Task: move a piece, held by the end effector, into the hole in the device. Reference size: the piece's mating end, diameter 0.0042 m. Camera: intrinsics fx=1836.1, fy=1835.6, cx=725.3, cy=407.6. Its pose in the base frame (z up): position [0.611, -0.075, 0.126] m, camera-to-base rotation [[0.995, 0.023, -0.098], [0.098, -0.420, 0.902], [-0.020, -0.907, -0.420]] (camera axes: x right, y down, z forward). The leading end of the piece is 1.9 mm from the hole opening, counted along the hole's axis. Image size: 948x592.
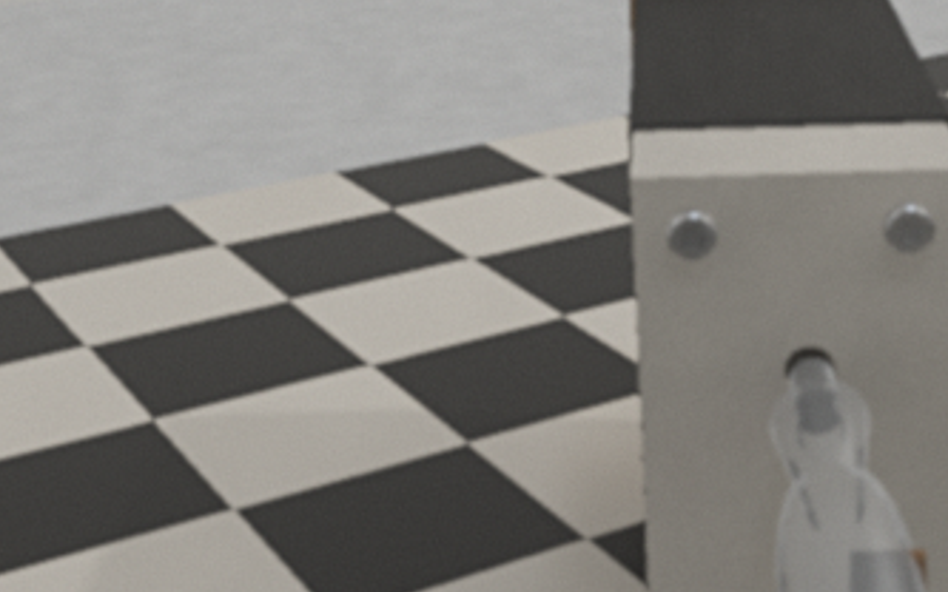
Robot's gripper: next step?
It's lined up and straight, so slide it straight in.

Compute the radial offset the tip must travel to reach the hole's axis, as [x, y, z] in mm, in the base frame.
[0.0, 0.0, 0.0]

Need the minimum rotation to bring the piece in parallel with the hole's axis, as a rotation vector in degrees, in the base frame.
[0, 0, 0]

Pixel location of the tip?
(811, 377)

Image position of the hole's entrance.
(809, 369)

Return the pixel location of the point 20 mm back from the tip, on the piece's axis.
(828, 472)

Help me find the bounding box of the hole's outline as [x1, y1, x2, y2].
[785, 347, 834, 392]

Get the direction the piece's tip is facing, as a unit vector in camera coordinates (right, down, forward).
[-0.03, -0.42, 0.91]

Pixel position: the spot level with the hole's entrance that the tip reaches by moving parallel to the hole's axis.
(809, 369)

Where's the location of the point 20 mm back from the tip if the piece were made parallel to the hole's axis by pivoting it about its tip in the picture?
(828, 472)
